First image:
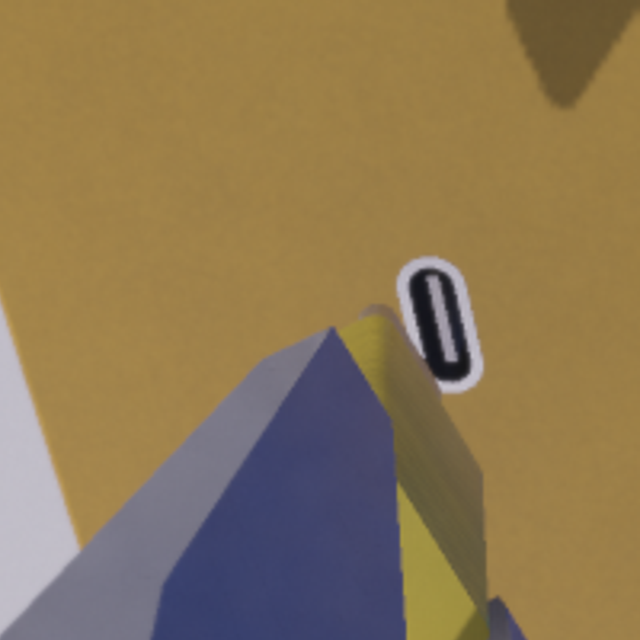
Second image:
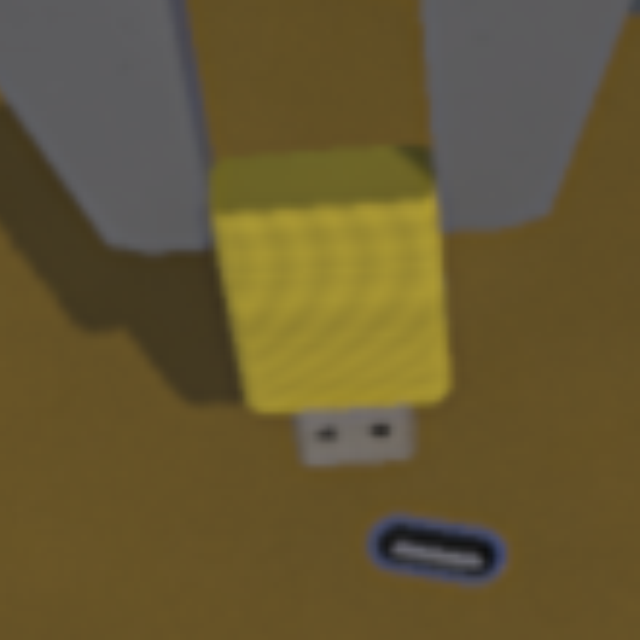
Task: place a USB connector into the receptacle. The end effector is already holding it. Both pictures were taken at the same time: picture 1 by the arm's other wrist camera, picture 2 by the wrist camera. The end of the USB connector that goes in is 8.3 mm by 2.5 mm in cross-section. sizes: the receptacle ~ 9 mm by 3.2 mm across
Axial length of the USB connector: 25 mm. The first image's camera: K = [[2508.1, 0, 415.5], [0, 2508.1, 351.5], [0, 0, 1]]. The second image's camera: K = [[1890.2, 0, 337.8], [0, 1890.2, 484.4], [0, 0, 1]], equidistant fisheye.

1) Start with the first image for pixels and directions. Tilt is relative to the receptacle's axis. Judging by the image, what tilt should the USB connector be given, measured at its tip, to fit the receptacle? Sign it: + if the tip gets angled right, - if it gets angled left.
9°
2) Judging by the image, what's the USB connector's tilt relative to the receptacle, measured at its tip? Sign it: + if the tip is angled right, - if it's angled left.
-9°
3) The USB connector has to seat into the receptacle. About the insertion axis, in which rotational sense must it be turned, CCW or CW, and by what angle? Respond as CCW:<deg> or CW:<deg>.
CW:16
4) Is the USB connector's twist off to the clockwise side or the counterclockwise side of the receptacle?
counterclockwise
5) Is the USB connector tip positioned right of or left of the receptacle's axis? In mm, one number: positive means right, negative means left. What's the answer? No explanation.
-1.8
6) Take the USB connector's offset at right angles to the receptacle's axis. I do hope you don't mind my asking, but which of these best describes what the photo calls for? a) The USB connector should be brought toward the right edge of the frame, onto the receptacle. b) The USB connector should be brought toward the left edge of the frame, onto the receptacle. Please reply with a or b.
a
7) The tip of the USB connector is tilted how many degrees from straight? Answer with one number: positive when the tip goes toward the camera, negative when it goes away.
-5°
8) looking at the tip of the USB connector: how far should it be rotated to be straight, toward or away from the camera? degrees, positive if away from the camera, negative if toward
-5°
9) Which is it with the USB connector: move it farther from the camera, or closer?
Move it farther from the camera, 4.2 mm.
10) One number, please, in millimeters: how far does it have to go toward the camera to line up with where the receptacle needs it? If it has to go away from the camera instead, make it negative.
-4.2 mm
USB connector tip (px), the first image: [400, 355]
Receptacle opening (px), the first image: [440, 325]
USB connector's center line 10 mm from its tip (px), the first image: [399, 434]
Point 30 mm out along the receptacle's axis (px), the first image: [350, 578]
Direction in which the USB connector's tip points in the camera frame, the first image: [0.00, -0.47, 0.88]
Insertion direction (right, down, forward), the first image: [0.18, -0.50, 0.85]
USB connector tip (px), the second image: [357, 451]
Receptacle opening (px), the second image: [436, 549]
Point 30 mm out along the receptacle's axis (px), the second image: [387, 317]
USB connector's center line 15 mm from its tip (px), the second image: [336, 294]
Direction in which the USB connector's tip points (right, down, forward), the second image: [0.09, 0.64, 0.76]
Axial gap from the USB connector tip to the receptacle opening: 12.1 mm
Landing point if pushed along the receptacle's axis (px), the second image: [379, 534]
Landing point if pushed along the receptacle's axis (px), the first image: [433, 266]
